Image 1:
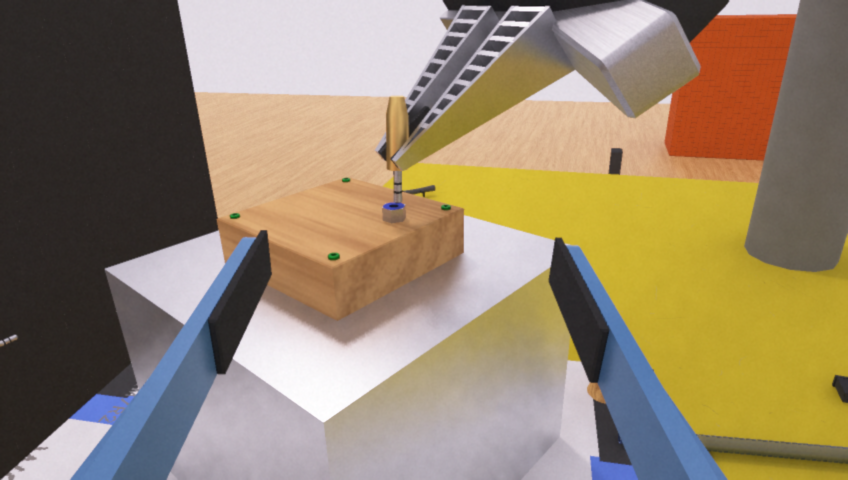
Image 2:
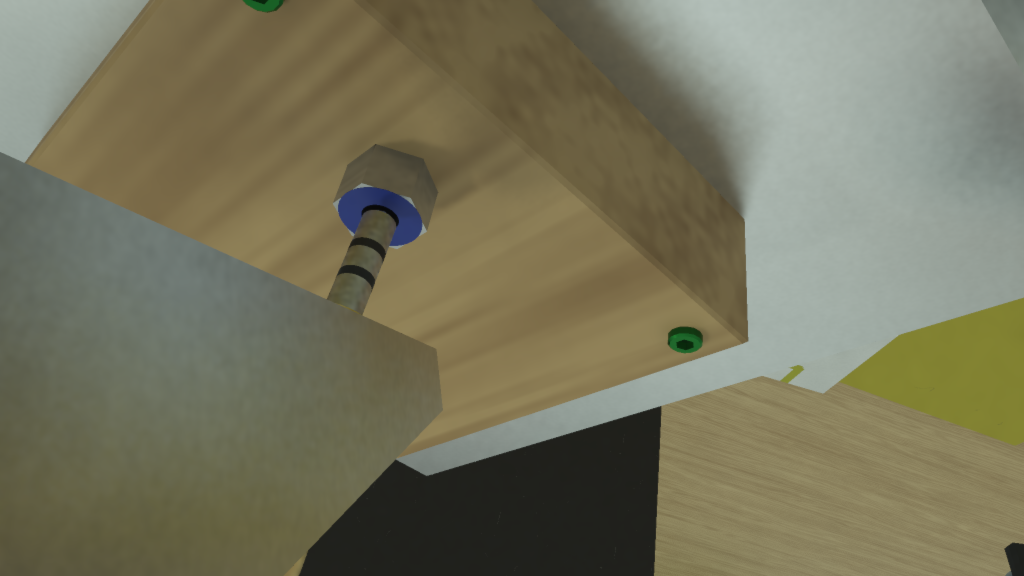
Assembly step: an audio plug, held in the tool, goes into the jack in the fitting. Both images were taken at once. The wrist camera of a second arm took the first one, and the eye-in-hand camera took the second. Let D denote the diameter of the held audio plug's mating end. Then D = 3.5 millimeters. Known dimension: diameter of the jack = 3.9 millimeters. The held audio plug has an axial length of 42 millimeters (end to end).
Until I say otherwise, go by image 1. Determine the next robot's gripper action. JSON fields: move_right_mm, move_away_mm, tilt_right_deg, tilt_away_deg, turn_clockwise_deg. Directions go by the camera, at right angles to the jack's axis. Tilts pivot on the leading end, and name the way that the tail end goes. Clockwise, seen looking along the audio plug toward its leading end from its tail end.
{"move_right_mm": -1.7, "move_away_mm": 0.7, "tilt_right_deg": -2, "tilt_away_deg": -2, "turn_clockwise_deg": 0}
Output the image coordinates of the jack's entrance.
(393, 206)
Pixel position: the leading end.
(397, 202)
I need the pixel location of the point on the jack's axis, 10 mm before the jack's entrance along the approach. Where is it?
(392, 182)
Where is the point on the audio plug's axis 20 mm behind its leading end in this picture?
(397, 153)
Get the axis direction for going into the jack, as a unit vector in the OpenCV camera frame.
[0.03, 0.91, 0.41]
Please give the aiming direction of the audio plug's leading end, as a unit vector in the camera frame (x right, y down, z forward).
[0.00, 0.93, 0.37]
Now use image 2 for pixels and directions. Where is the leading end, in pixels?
(380, 218)
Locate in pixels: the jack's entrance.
(380, 217)
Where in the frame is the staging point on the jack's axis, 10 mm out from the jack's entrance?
(354, 295)
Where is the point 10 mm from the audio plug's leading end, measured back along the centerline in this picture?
(349, 296)
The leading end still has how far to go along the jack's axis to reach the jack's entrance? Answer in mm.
1.6 mm
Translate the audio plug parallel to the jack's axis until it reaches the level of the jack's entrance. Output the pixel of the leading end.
(384, 206)
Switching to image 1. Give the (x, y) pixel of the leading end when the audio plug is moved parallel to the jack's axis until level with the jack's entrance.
(398, 206)
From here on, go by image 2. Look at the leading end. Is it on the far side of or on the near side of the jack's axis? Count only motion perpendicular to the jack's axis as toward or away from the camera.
Near side
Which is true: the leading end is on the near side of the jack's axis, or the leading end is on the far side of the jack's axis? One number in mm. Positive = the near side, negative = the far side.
1.8
